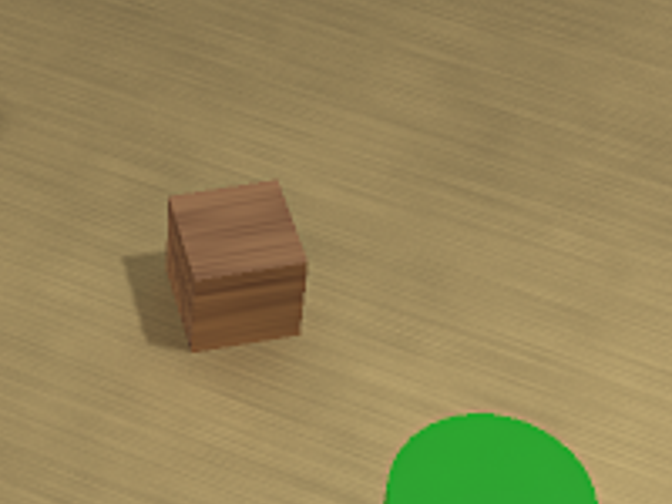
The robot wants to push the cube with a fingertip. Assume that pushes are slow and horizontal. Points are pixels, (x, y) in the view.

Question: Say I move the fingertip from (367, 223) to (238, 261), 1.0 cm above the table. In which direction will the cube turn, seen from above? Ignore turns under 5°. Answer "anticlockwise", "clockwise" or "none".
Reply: anticlockwise

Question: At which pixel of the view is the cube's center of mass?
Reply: (234, 266)
